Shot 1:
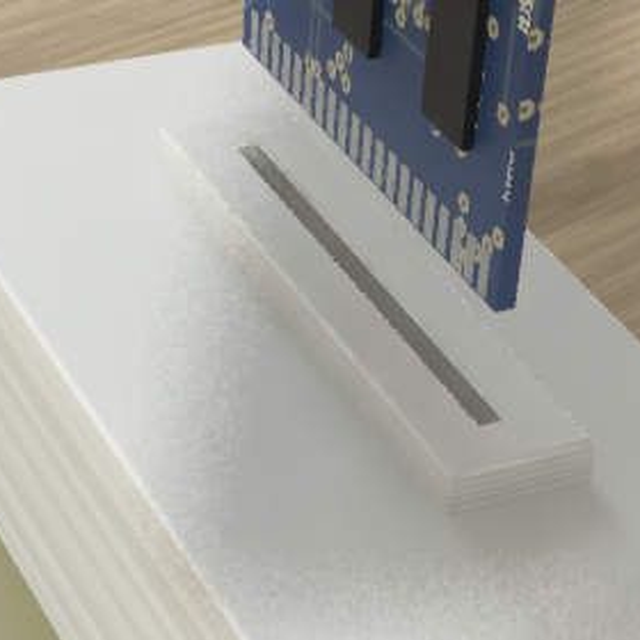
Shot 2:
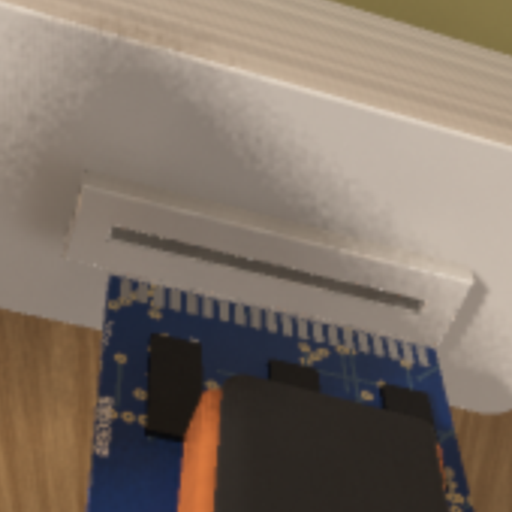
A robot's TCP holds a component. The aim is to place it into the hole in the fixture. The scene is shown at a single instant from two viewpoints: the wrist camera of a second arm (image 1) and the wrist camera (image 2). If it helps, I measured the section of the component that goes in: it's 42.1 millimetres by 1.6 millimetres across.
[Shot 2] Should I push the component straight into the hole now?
Yes. It's lined up and straight, so guide it straight in.

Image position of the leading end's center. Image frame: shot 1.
(367, 168)

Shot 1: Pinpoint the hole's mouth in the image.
(359, 270)

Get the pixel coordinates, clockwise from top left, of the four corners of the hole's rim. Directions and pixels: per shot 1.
(236, 143), (257, 140), (504, 417), (480, 422)

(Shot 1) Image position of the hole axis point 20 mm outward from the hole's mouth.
(379, 28)

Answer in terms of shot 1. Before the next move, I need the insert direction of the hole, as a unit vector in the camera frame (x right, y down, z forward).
[-0.07, 0.75, 0.65]

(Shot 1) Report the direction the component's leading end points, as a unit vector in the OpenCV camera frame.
[-0.07, 0.75, 0.65]

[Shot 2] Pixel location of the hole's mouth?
(272, 272)

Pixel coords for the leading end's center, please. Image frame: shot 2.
(276, 316)

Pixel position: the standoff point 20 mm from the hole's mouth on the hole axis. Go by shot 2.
(281, 379)

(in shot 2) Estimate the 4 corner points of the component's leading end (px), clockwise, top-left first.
(111, 273), (433, 347), (428, 356), (108, 283)

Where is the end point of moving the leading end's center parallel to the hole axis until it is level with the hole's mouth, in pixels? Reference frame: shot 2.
(273, 272)

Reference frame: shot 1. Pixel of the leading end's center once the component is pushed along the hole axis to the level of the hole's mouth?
(359, 269)
